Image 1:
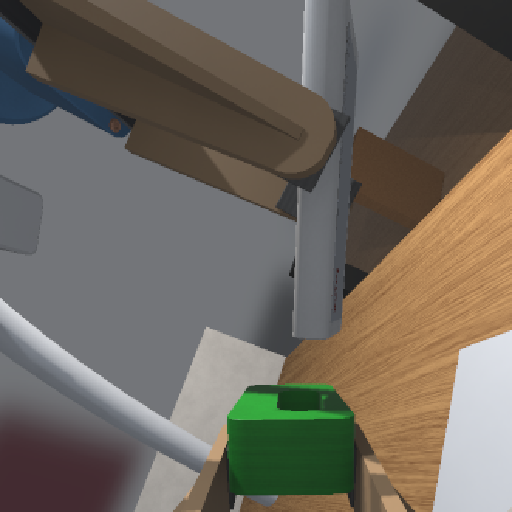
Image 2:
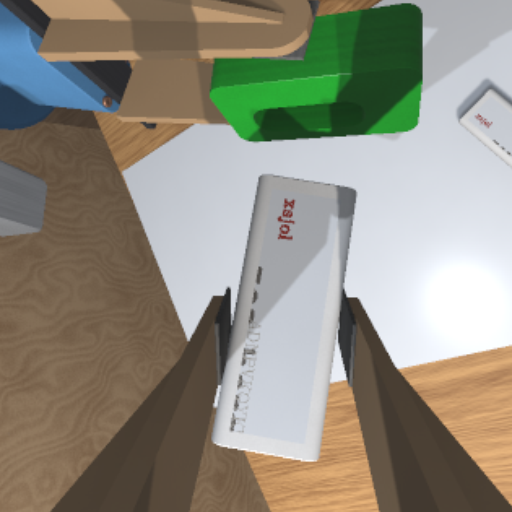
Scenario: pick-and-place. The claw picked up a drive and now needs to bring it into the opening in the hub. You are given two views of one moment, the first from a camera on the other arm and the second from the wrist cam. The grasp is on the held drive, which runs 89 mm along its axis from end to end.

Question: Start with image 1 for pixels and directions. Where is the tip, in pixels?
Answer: x=319, y=333
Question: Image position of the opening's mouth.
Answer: x=300, y=399
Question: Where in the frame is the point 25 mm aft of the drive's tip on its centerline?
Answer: x=322, y=258
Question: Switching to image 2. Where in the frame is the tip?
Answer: x=307, y=185
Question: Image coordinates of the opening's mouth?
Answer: x=307, y=118
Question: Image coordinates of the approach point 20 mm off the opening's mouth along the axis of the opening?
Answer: x=304, y=170
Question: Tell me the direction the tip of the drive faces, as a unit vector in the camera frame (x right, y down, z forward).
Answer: [0.16, -0.98, 0.15]
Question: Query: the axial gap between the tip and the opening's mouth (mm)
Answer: 23
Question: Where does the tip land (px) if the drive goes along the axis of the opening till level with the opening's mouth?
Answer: x=311, y=127
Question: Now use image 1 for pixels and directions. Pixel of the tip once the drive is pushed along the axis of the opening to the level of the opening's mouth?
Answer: x=319, y=398
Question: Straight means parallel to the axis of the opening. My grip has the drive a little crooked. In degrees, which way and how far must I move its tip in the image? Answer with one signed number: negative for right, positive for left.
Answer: -3°
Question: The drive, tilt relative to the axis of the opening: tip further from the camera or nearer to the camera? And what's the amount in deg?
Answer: 6° further
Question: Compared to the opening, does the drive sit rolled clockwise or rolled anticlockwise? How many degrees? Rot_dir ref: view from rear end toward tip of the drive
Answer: 16° clockwise
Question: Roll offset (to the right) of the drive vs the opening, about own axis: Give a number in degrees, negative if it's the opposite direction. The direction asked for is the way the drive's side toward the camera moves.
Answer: -16
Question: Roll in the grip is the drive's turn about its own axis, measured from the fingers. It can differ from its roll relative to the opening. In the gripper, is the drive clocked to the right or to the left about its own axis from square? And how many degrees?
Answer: 0°
